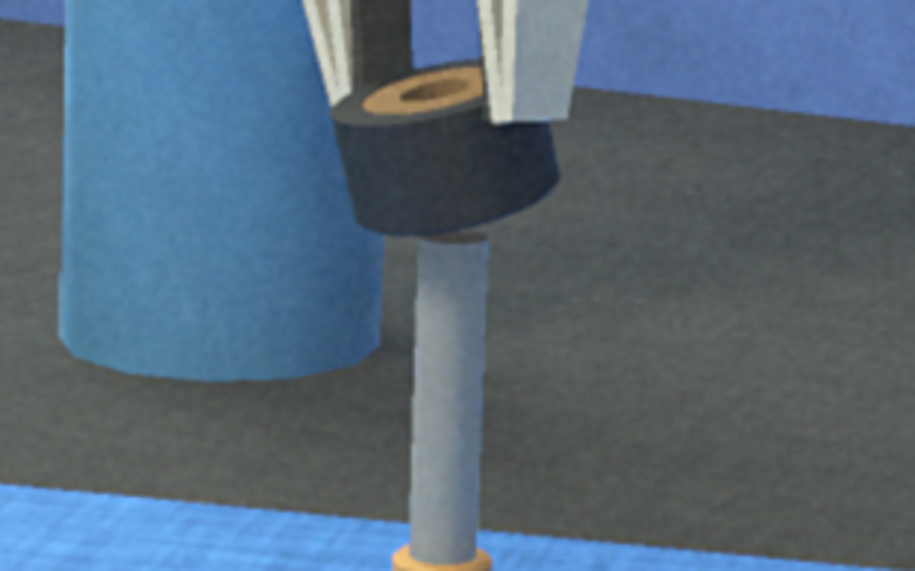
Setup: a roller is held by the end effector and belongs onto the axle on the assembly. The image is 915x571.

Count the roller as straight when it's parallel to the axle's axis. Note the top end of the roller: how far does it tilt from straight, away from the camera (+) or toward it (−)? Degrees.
-4.9°
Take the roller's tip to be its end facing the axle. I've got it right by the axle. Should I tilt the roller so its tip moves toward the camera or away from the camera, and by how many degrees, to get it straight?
Tip toward the camera, 4.9°
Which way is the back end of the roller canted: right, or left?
It's canted left.
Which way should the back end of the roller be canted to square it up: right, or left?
It should be canted right.
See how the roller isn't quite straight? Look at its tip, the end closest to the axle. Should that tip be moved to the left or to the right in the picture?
Left
